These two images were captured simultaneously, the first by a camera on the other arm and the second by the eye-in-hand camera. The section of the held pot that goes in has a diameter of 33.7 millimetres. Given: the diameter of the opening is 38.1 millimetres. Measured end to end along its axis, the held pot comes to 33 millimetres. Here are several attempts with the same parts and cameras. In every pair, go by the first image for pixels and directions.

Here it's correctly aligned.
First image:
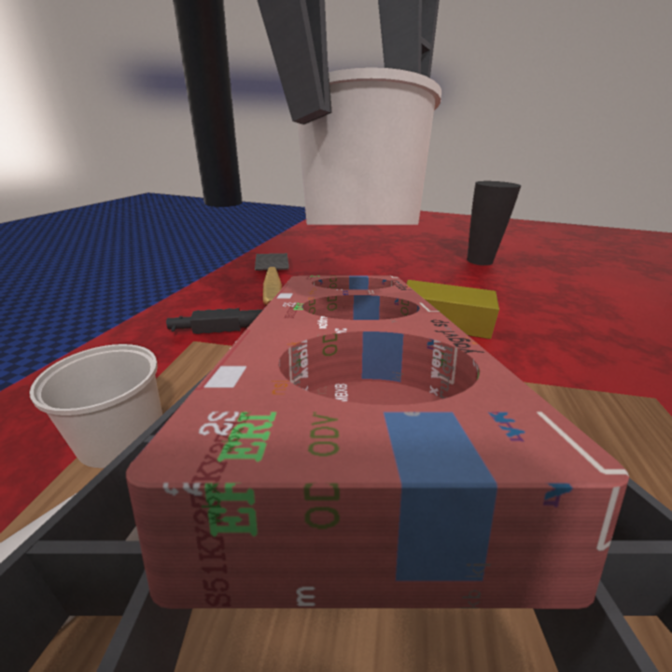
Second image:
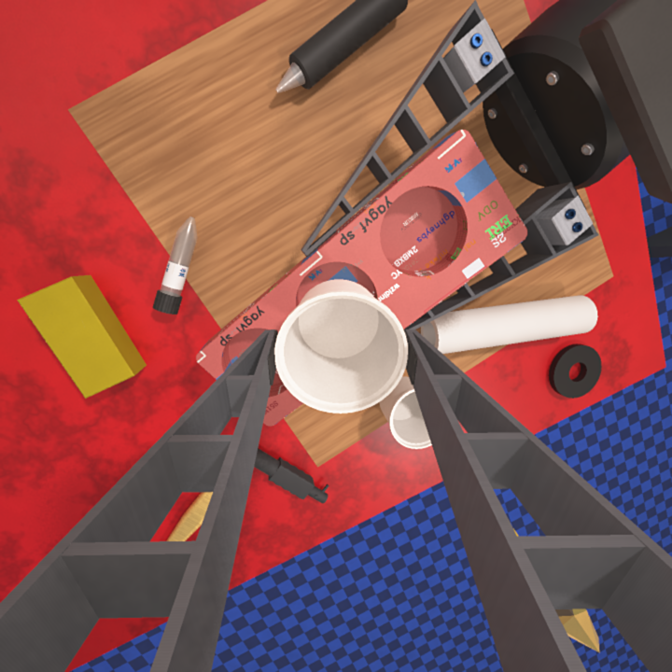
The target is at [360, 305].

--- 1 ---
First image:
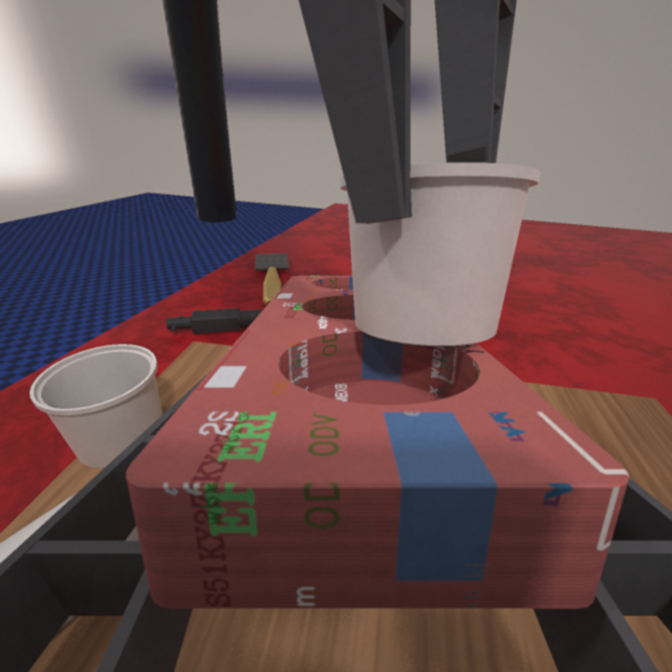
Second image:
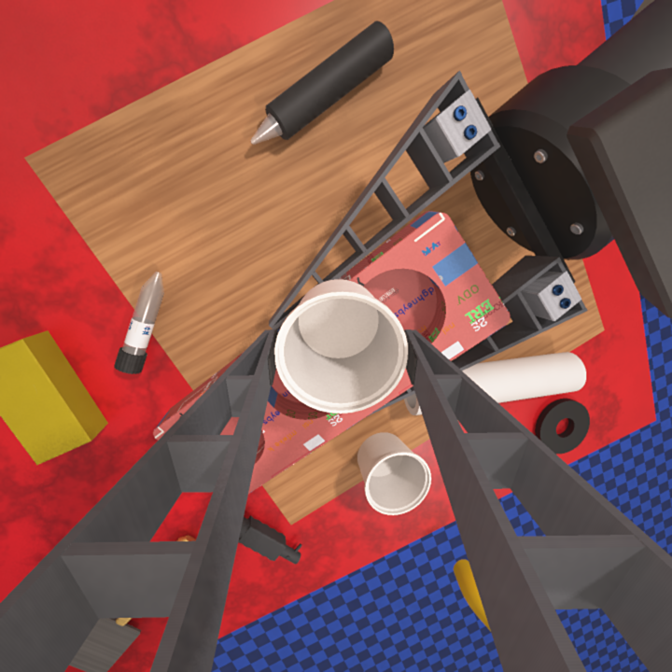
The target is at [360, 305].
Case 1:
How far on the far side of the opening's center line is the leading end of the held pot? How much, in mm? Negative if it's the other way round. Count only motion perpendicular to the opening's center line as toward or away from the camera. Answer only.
-26.4

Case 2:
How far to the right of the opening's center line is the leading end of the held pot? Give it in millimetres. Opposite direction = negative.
17.7

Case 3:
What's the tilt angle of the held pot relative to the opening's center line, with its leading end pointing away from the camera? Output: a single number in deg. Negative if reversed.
0.0
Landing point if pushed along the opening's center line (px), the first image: [422, 330]

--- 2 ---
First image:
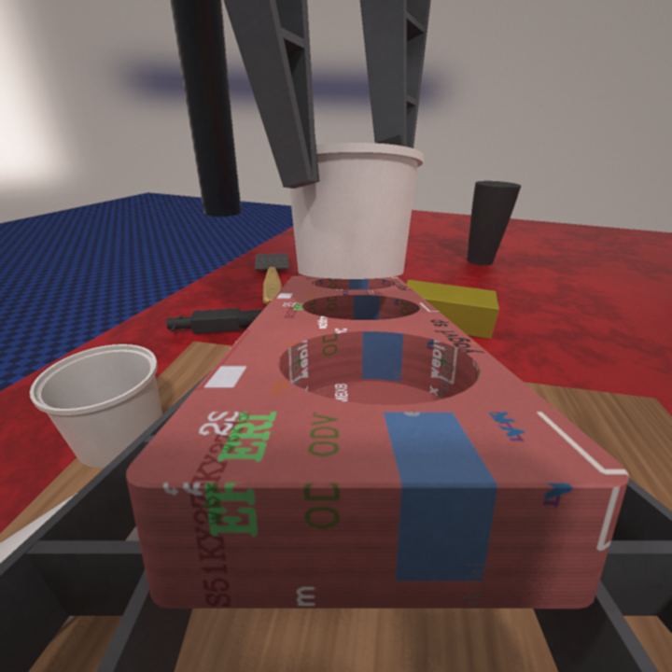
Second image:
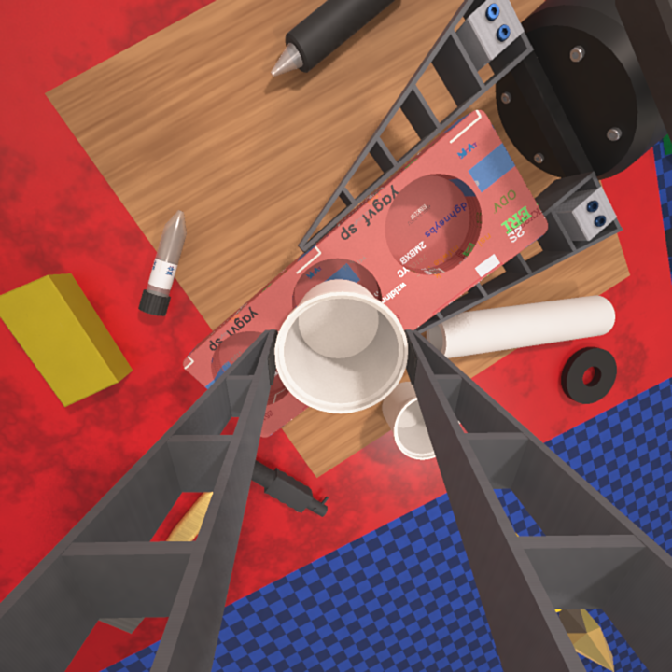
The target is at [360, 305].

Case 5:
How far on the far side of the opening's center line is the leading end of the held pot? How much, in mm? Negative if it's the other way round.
2.2

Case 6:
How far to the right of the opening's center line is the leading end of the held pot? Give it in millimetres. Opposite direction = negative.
-3.3

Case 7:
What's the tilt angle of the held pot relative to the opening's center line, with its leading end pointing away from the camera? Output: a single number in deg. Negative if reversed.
0.0
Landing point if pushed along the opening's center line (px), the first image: [350, 304]

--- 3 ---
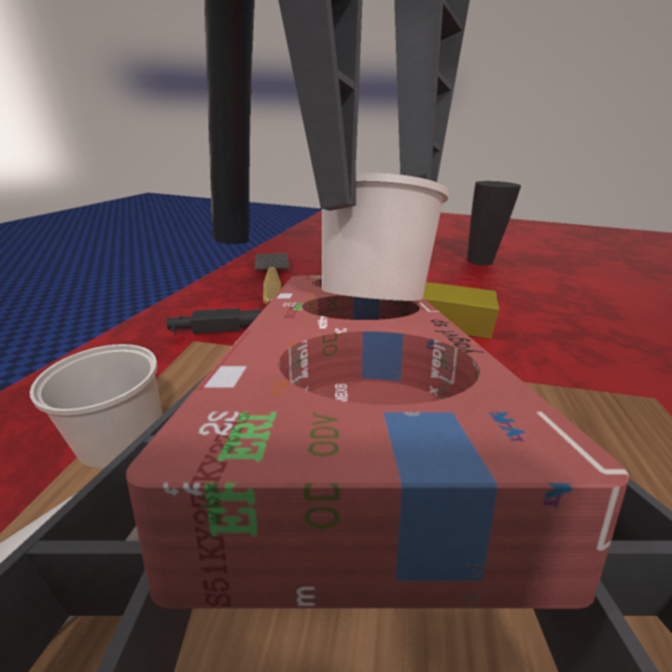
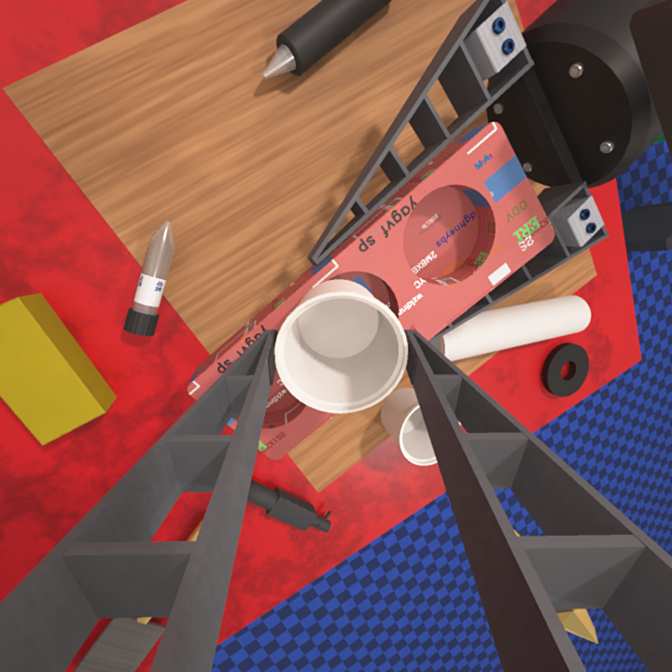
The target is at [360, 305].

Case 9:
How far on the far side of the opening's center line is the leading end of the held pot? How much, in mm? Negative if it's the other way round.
5.7

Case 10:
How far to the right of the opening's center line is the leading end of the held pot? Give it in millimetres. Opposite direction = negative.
3.7

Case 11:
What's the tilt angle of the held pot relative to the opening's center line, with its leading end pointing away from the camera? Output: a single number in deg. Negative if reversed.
-6.2
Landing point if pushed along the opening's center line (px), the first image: [371, 302]
